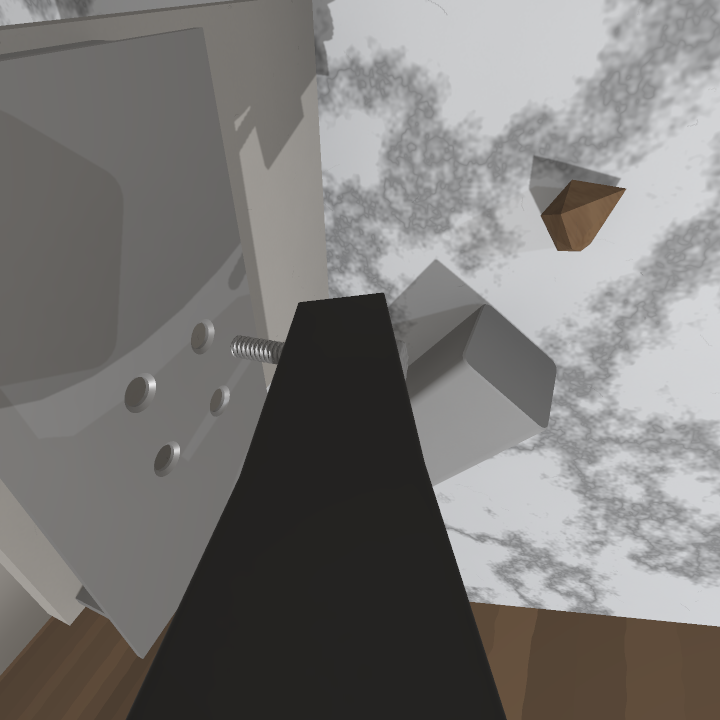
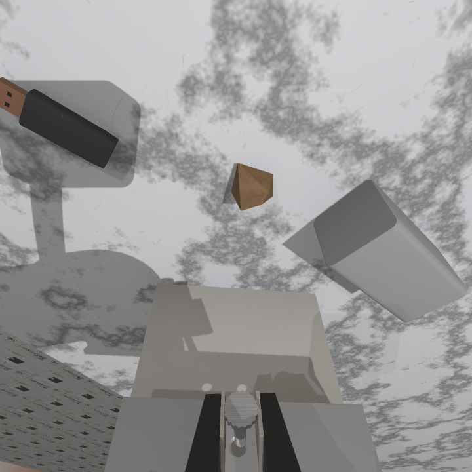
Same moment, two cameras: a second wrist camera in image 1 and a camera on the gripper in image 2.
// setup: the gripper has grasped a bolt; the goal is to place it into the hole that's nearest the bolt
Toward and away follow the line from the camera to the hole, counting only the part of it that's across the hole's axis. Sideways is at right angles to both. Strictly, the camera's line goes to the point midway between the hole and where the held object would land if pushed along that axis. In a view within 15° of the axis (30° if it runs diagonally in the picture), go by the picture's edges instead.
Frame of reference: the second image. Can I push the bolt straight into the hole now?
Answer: Not yet. Tilt the bolt's tail end 6° right and 3° to the far side, pivoting on its tip. Then push it straight in.
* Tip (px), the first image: (237, 346)
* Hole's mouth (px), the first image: (203, 336)
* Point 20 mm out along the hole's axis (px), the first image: (281, 357)
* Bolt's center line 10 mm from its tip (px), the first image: (276, 352)
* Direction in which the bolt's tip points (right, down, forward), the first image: [-0.91, -0.15, 0.39]
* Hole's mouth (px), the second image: (237, 446)
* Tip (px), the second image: (240, 440)
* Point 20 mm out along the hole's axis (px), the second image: (243, 431)
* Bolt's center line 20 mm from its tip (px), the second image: (240, 424)
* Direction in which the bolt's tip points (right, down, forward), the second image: [0.00, 0.75, 0.66]
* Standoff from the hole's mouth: 9.1 mm
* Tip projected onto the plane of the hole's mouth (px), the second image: (237, 446)
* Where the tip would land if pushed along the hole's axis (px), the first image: (202, 337)

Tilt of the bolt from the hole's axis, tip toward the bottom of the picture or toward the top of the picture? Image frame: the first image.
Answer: Down

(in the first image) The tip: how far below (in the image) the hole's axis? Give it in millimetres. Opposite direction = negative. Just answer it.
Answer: 0.1

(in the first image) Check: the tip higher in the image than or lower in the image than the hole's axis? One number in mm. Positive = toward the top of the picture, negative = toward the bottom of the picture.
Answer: -0.1
